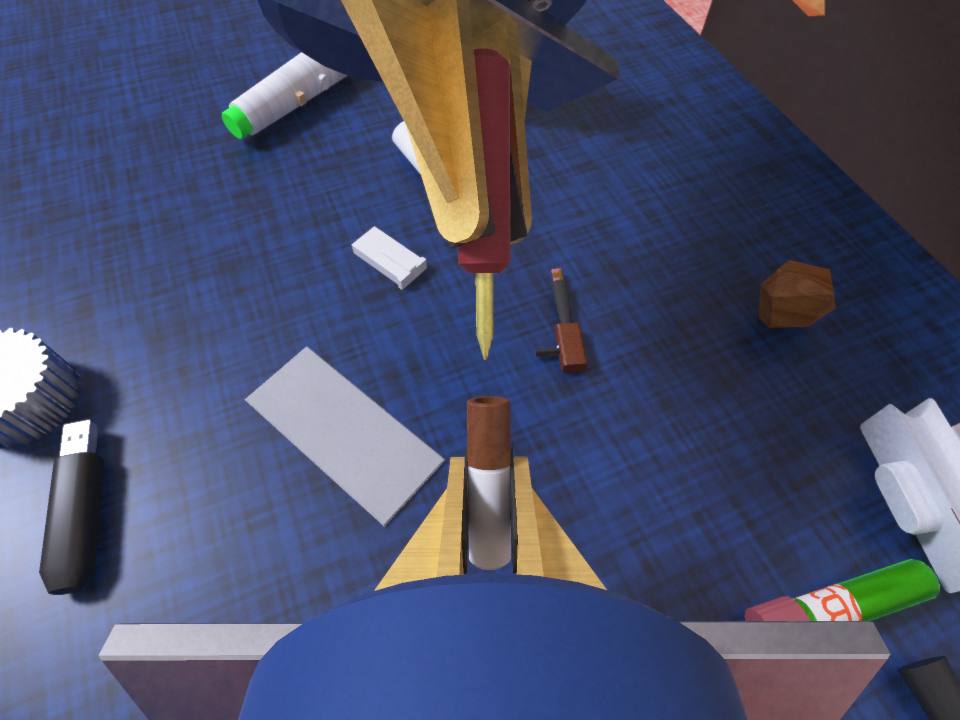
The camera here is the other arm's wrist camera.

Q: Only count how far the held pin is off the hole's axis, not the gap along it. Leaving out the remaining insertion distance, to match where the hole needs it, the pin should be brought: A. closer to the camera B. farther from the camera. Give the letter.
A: A

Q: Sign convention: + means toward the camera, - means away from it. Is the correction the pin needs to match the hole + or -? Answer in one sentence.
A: The correction is +.

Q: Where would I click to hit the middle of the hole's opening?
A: (488, 400)

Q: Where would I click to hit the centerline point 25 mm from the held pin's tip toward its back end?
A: (484, 243)

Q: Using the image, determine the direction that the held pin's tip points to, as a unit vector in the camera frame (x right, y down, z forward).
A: [0.01, 0.99, 0.15]

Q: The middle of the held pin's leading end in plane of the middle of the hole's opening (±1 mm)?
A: No

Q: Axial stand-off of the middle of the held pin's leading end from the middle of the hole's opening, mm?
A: 9 mm

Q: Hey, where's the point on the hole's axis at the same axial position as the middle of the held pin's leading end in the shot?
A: (488, 361)

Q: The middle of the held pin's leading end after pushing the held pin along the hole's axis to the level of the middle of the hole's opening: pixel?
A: (485, 398)

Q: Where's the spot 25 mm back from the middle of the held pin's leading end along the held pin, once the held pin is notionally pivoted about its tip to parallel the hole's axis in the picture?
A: (484, 243)
